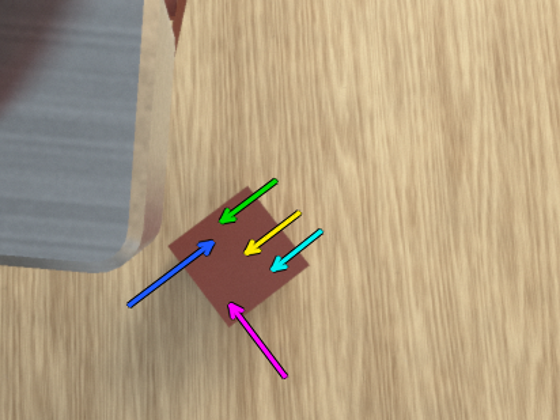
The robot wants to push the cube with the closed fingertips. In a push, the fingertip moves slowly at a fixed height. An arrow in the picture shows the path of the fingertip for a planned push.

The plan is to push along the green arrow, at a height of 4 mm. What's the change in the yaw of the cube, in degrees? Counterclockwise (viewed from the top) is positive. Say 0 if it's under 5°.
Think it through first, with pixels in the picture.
The push goes from (275, 181) to (222, 221).
In the picture, it goes mostly left.
The center of mass is at (236, 259).
The push's line passes above the center of mass.
Pushing left, above the center of mass, turns it counterclockwise.
Answer: 27
